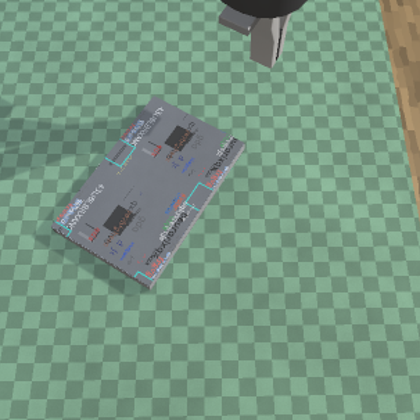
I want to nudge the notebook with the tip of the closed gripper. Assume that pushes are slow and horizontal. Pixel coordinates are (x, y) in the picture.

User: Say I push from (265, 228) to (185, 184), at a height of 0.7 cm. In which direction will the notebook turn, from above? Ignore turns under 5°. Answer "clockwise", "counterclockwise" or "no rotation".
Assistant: counterclockwise

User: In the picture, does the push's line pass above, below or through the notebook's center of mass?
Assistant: Above it
